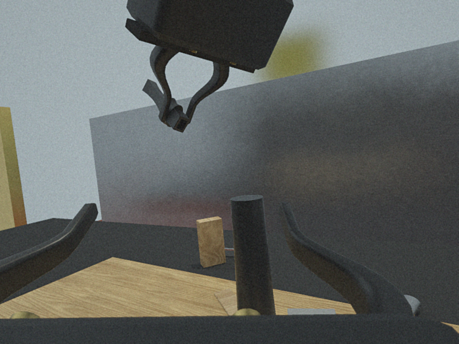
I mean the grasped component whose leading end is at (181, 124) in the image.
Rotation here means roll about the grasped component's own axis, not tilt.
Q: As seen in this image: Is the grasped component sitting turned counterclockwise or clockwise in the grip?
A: Clockwise

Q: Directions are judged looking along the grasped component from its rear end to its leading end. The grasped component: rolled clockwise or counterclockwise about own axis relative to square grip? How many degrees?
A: Counterclockwise, 12.5°

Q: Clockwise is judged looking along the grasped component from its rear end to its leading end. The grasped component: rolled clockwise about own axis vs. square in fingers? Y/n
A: No
